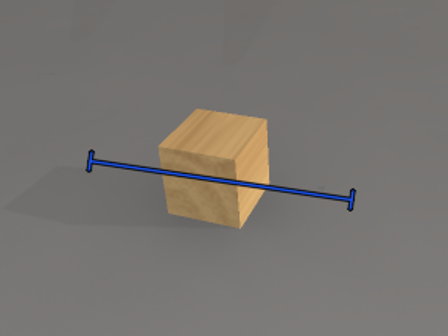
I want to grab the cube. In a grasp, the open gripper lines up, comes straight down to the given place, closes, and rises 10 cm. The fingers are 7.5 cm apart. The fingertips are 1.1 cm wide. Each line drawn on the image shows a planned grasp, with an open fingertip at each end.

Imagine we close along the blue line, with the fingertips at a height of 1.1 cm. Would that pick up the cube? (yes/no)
yes
